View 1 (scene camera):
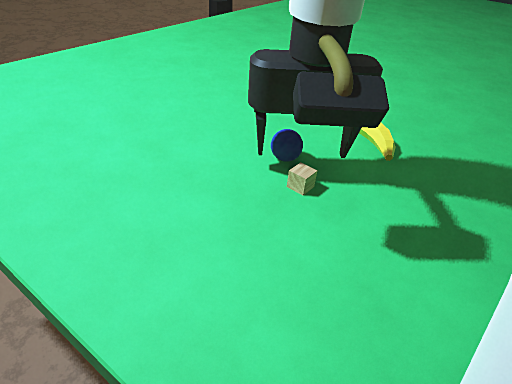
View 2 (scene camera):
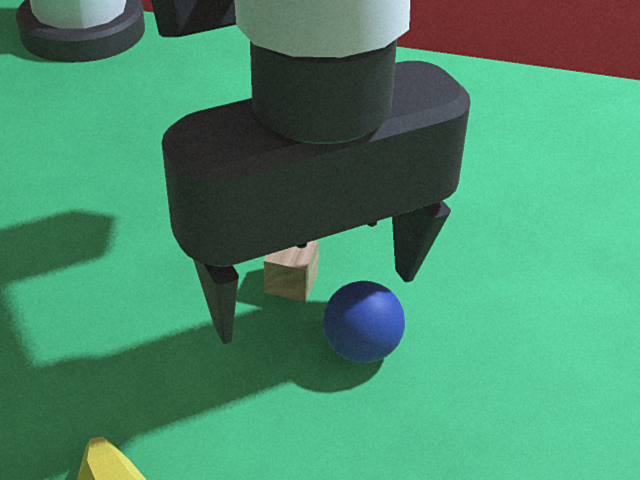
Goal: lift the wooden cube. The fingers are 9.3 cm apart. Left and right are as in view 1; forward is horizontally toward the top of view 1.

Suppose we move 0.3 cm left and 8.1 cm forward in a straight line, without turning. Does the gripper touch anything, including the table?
No
